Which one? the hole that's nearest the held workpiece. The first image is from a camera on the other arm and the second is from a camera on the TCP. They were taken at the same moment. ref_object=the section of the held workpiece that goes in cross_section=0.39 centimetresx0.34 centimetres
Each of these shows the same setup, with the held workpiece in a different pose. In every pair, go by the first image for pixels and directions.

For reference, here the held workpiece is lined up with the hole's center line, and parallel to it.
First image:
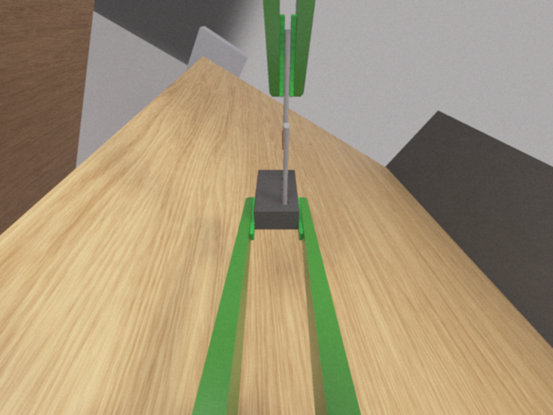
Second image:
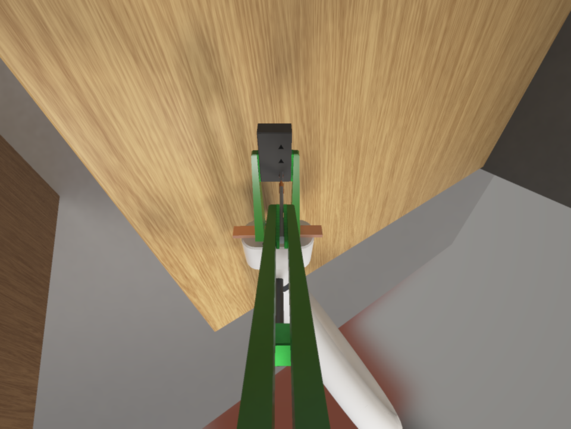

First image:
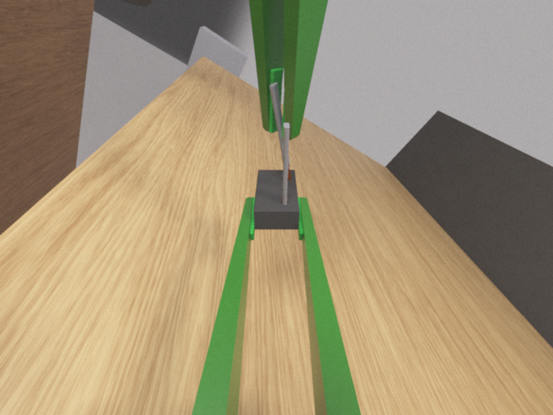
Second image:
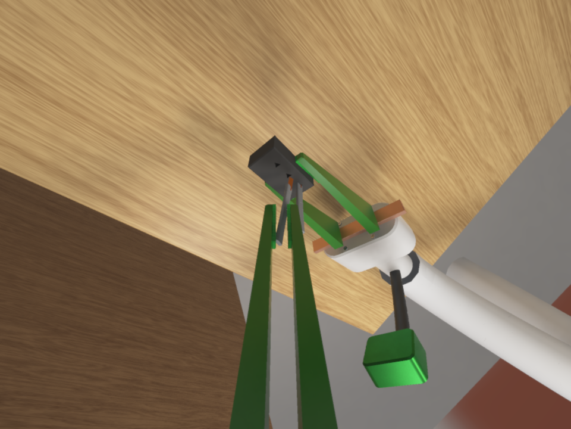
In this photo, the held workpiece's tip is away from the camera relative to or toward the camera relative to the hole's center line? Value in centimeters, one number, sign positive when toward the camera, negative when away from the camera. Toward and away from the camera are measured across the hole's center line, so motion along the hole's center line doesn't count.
-0.12

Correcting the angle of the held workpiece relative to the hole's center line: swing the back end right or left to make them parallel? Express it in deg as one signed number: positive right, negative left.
10

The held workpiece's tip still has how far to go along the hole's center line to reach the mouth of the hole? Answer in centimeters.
0.74 cm

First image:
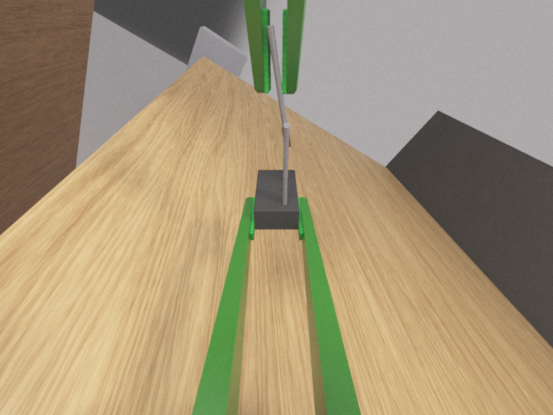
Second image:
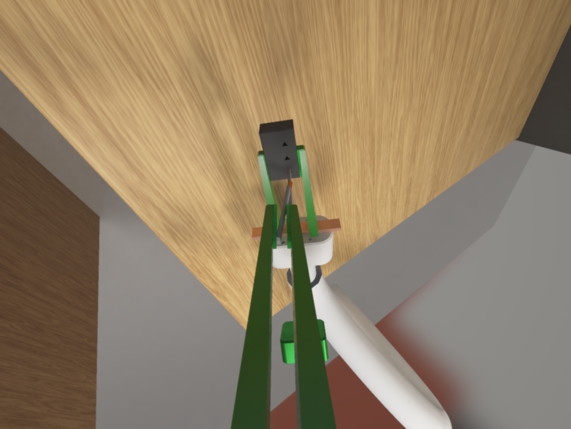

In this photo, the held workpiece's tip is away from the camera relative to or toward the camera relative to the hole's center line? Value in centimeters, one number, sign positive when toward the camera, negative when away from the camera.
0.08

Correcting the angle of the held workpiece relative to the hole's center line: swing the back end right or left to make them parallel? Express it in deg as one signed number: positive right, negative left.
9

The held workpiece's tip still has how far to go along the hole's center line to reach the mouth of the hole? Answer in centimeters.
3.14 cm
